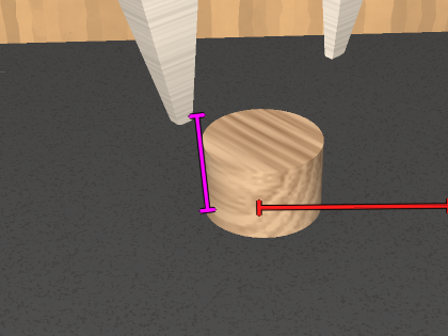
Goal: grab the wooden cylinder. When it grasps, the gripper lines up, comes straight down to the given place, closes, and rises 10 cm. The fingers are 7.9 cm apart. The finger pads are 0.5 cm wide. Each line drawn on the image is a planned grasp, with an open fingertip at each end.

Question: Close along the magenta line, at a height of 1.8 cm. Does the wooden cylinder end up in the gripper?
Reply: No
